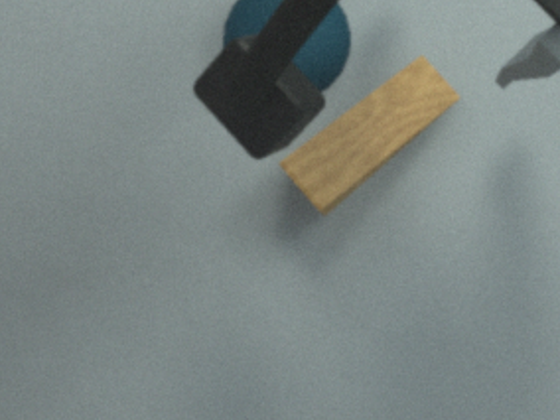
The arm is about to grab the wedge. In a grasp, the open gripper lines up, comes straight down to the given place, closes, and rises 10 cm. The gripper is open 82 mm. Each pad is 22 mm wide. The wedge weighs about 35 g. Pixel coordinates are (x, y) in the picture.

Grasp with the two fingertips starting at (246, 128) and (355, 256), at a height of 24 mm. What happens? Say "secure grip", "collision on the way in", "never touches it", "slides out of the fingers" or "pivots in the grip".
secure grip
